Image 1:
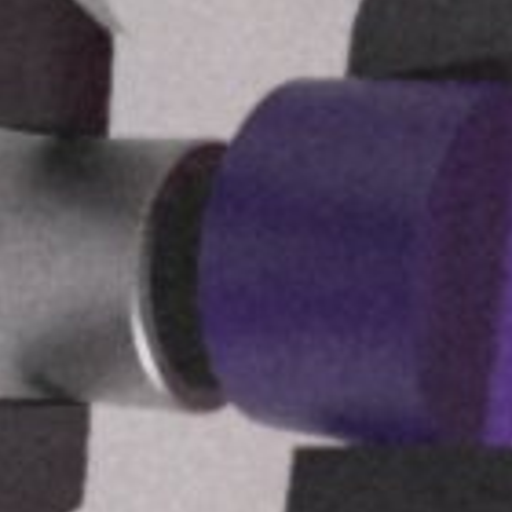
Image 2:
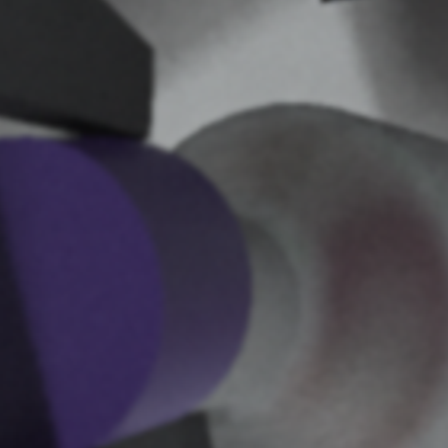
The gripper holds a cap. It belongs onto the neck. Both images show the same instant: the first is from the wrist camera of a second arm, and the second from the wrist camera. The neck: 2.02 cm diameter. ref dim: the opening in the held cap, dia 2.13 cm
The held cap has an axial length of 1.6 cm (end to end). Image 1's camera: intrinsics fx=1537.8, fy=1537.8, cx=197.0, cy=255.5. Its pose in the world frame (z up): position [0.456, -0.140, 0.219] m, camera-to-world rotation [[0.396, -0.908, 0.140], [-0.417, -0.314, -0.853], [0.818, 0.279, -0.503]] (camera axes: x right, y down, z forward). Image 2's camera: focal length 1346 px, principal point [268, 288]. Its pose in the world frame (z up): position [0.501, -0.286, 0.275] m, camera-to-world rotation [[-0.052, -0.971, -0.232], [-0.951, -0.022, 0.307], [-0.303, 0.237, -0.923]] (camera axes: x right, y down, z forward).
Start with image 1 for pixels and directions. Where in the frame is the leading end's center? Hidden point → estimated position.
[297, 253]
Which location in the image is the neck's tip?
[216, 276]
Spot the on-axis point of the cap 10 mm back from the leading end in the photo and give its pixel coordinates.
[422, 267]
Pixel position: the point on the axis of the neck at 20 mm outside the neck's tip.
[474, 288]
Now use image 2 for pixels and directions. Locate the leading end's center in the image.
[124, 283]
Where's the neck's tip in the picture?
[129, 311]
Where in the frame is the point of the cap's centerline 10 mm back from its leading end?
[61, 293]
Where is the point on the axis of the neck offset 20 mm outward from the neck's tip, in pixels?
[0, 318]
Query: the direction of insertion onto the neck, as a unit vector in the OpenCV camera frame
[0.42, -0.01, 0.91]
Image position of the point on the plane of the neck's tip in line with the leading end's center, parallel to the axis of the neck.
[151, 283]
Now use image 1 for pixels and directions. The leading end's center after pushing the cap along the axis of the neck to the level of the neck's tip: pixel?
[239, 251]
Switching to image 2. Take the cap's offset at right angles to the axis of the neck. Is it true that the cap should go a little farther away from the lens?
Yes
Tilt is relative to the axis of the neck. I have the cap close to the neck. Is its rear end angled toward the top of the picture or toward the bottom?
Bottom
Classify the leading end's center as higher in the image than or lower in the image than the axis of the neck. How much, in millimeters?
3 mm higher
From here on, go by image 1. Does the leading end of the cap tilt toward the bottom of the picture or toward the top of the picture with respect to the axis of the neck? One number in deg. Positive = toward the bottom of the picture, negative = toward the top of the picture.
-4
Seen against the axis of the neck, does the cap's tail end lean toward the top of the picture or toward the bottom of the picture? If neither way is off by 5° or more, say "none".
none
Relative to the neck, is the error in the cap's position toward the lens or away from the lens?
Away from the lens
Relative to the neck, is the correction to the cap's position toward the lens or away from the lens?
Toward the lens
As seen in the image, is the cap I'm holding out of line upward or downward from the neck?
upward
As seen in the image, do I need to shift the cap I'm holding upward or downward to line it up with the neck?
downward
